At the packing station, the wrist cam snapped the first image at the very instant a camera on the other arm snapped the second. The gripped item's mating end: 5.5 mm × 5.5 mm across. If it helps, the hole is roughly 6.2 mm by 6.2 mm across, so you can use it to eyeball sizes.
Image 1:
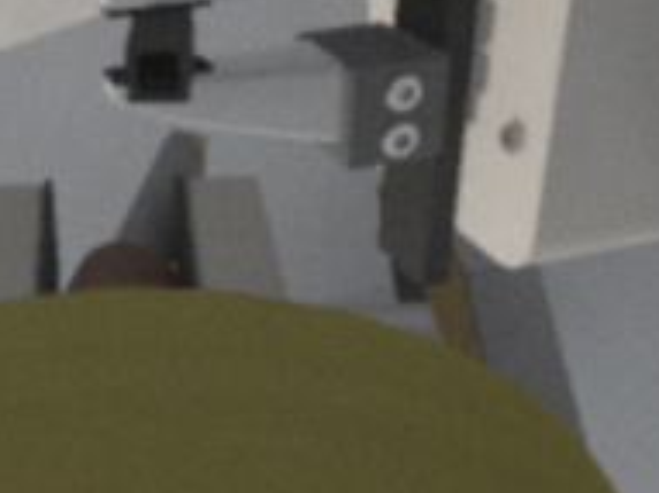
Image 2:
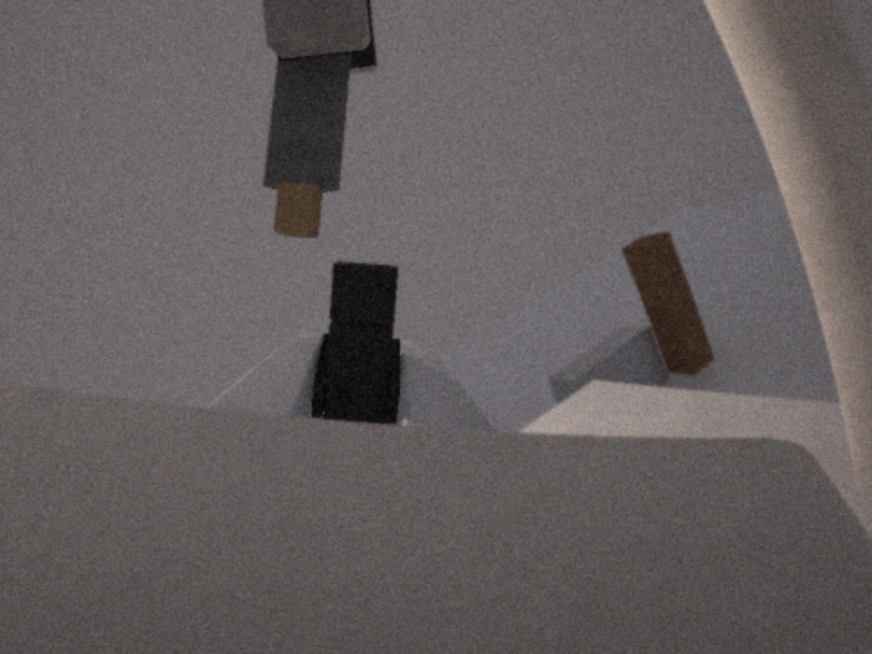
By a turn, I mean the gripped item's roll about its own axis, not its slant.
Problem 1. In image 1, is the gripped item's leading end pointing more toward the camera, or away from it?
away
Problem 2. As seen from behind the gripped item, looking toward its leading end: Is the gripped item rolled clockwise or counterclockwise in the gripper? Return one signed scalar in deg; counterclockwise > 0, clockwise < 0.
-8
